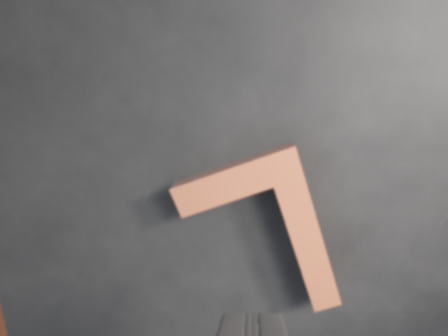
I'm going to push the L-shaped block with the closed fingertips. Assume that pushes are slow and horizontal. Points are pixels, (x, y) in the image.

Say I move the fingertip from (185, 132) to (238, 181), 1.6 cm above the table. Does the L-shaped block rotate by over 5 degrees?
No
